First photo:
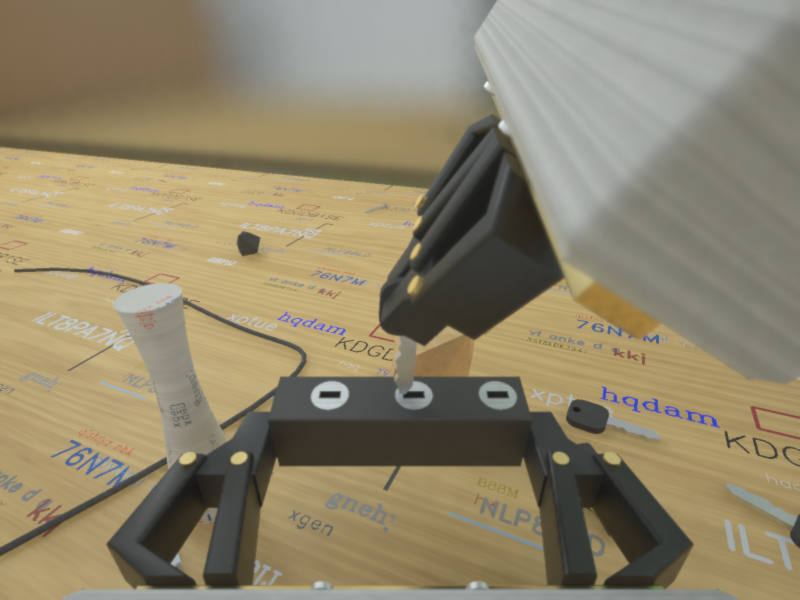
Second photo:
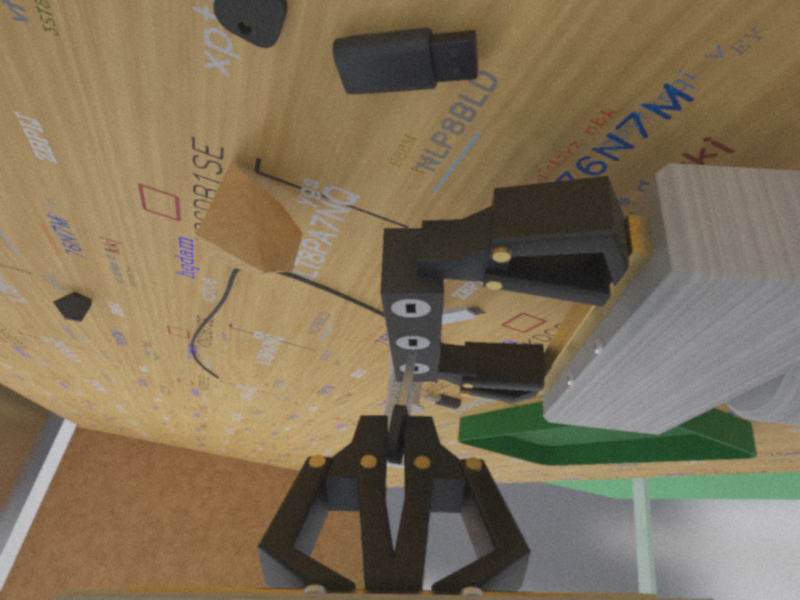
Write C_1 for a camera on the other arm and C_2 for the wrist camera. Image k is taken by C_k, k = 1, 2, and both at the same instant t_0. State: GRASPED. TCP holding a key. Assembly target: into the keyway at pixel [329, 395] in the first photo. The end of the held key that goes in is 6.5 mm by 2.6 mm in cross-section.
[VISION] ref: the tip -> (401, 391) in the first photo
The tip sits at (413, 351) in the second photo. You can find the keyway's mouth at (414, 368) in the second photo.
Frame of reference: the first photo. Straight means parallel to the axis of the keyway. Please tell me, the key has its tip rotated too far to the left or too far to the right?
Too far to the left.

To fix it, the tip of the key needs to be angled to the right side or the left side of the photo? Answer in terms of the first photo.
It needs to be angled to the right side.

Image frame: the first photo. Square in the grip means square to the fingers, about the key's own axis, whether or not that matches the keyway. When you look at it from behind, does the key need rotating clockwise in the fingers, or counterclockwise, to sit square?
clockwise

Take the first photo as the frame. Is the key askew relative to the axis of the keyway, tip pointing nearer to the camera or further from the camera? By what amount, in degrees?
8° nearer

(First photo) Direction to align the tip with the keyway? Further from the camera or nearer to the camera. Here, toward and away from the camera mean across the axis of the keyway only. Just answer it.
further

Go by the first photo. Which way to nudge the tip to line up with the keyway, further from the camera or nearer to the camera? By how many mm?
3 mm further
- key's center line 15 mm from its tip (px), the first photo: (405, 353)
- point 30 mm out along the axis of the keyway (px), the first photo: (321, 325)
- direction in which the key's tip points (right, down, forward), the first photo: [-0.07, 0.89, 0.46]
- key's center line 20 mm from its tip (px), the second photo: (404, 401)
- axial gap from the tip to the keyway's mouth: 2 mm
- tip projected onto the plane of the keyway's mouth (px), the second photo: (413, 346)
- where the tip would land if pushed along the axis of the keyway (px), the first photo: (401, 395)
